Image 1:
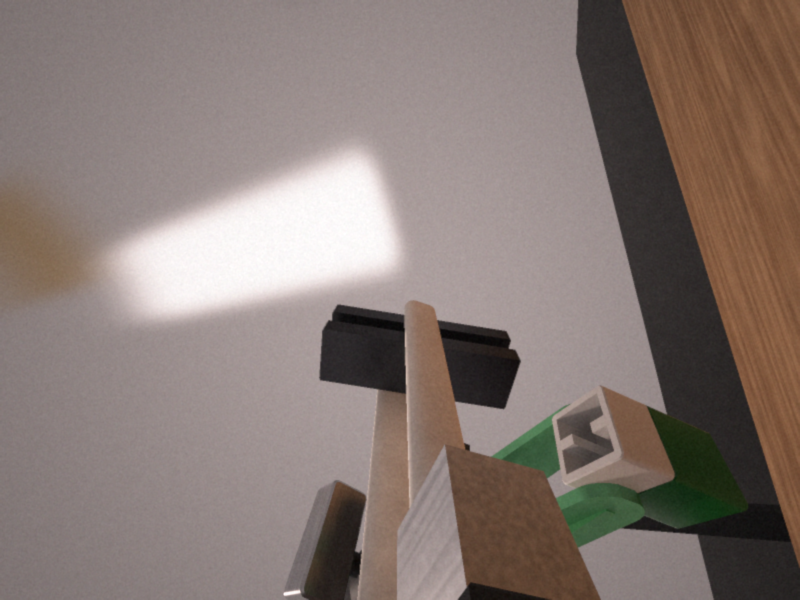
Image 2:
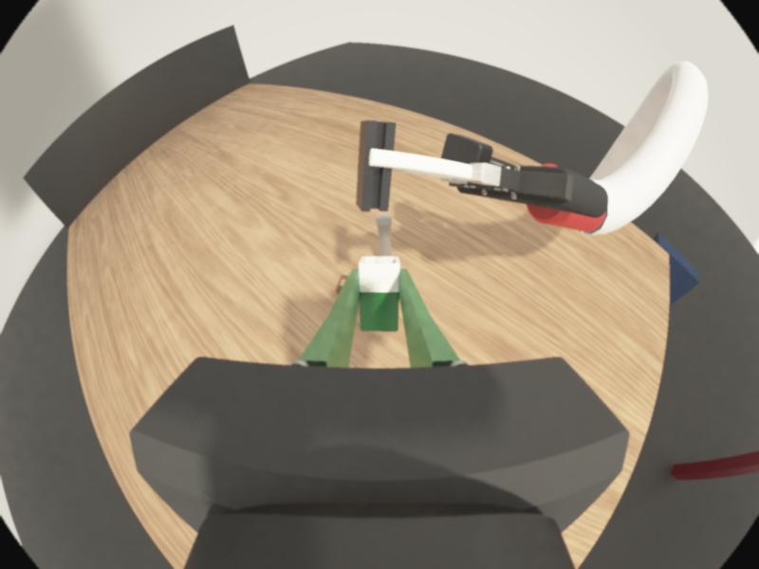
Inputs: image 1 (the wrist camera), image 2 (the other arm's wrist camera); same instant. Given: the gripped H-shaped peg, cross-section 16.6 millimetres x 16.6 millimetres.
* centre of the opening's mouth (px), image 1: (581, 433)
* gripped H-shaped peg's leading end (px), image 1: (506, 368)
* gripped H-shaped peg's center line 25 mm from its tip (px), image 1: (423, 355)
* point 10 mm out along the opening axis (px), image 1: (554, 421)
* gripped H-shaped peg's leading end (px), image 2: (371, 208)
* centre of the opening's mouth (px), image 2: (379, 259)
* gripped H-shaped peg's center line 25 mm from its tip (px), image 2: (374, 168)
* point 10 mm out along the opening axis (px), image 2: (379, 243)
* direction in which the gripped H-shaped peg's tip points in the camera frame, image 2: [-0.07, 0.85, 0.52]
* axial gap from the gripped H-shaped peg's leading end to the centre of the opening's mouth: 31 mm
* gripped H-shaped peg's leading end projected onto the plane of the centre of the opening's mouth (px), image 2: (371, 257)
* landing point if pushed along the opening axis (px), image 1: (595, 407)

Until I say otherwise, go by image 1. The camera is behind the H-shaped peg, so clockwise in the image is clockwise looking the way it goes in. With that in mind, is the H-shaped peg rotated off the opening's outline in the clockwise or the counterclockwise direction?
It's rotated off in the counterclockwise direction.

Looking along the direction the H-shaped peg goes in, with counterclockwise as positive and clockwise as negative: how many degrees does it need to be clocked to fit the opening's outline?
-18°

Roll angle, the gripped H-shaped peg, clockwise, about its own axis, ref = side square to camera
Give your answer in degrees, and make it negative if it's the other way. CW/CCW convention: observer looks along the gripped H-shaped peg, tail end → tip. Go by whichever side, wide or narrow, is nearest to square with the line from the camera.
31

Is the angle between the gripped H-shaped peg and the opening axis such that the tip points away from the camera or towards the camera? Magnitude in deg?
8 degrees towards

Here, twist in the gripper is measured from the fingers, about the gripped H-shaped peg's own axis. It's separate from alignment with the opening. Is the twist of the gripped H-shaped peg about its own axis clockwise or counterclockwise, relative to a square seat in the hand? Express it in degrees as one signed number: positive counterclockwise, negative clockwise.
0

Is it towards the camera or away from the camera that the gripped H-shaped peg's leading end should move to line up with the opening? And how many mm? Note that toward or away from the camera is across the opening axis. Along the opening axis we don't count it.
2 mm away

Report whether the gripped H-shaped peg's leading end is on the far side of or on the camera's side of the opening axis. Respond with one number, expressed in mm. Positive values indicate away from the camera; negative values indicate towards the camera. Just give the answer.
-2

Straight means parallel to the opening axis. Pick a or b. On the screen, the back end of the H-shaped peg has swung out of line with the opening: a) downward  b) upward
a

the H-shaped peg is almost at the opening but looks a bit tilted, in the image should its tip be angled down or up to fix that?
its tip should be angled down.

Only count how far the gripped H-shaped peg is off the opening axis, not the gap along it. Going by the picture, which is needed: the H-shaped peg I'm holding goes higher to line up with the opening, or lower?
lower
